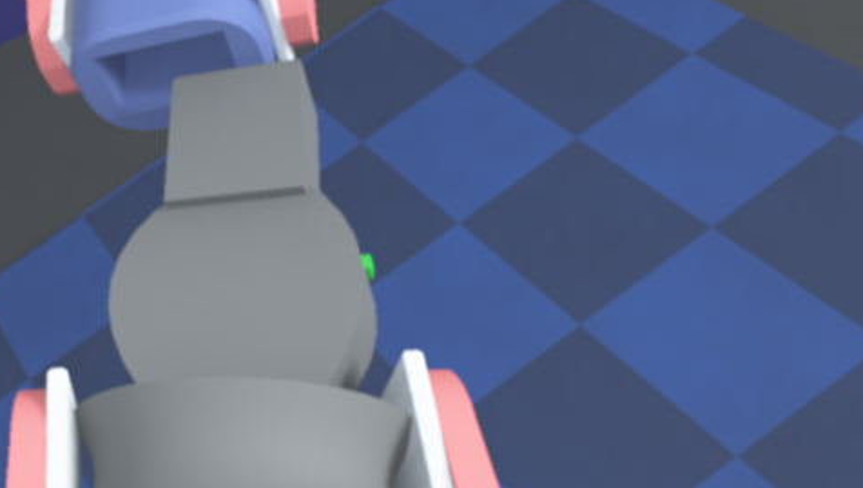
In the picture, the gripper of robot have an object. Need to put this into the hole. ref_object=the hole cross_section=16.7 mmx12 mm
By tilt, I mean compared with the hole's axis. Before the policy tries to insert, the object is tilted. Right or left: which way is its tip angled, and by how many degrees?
Right, 3.7 degrees

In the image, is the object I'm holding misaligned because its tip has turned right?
Yes

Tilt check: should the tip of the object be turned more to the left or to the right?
left

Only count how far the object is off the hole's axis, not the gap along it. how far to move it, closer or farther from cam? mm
closer, 3.5 mm

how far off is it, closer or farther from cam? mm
farther, 3.5 mm

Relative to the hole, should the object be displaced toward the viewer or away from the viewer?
Toward the viewer

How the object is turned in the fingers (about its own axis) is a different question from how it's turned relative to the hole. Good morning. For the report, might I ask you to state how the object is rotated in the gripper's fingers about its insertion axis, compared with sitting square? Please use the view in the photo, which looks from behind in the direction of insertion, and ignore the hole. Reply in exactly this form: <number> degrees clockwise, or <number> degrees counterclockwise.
16.7 degrees counterclockwise

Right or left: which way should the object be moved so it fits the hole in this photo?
left
